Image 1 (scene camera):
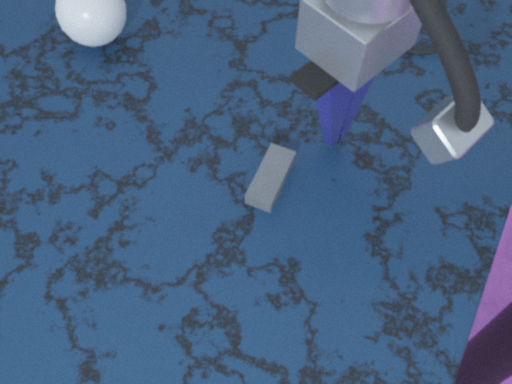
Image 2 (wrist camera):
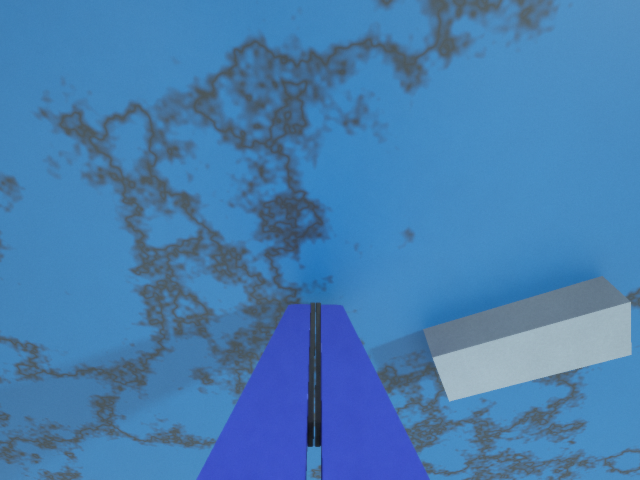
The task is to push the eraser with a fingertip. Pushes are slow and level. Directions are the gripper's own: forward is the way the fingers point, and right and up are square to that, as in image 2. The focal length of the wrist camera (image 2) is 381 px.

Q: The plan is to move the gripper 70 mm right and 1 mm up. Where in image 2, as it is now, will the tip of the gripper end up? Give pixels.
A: (572, 312)

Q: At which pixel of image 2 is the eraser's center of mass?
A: (522, 341)

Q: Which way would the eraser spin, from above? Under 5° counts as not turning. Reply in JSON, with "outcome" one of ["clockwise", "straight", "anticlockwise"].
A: {"outcome": "clockwise"}
